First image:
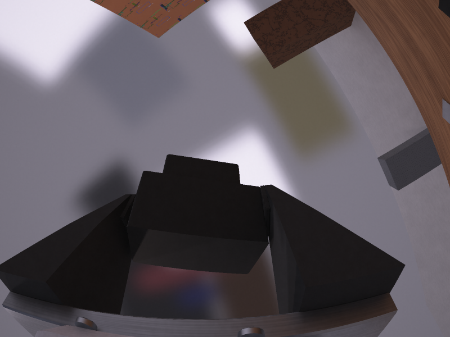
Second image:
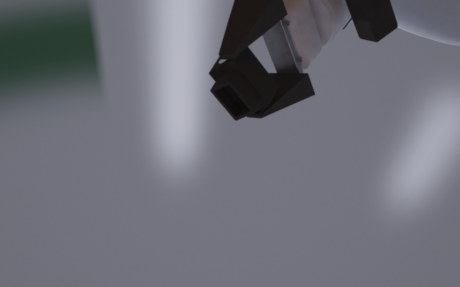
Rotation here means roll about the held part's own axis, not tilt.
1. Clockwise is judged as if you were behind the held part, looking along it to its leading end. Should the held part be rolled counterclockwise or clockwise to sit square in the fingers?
Counterclockwise
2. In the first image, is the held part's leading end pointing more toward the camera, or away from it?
Away
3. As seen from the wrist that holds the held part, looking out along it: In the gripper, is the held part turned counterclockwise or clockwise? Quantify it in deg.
Clockwise, 17°
